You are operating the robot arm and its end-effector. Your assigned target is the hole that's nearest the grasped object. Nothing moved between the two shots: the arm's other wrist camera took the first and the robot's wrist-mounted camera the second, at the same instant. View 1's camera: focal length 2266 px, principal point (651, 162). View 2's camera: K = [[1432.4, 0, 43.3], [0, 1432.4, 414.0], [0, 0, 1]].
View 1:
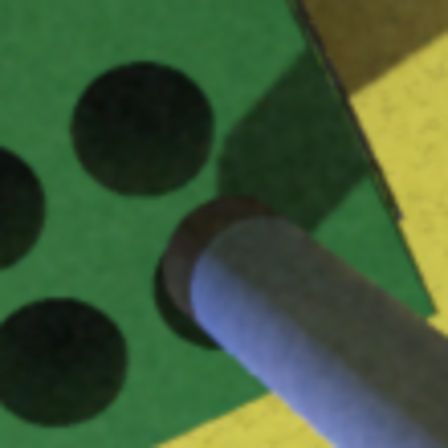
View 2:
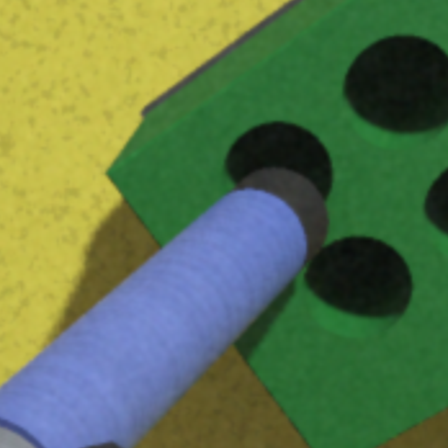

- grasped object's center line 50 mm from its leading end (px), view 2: (84, 403)
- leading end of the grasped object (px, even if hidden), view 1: (224, 255)
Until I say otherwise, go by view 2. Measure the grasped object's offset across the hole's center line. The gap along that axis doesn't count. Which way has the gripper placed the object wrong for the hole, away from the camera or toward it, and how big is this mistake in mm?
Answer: Away from the camera, 3.5 mm.
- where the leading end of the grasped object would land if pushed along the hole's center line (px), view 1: (222, 245)
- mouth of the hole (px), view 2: (277, 175)
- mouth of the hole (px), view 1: (223, 285)
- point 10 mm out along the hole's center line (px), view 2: (269, 199)
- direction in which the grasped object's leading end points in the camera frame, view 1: [-0.50, -0.25, 0.83]
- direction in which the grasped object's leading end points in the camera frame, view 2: [0.48, -0.44, 0.76]
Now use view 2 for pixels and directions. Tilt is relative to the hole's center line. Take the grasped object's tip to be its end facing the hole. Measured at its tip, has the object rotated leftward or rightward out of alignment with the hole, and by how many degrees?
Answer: Rightward, 15°
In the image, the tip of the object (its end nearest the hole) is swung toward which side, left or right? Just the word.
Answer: right
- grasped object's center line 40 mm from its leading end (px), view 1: (403, 401)
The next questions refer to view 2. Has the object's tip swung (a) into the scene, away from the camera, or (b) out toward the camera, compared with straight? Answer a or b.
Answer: b
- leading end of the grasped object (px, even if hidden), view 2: (281, 215)
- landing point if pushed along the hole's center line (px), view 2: (283, 207)
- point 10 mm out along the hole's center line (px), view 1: (230, 322)
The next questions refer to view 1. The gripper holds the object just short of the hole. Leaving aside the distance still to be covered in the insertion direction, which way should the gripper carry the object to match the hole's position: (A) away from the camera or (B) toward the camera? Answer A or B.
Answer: A
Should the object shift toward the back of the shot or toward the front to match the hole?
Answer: Toward the back
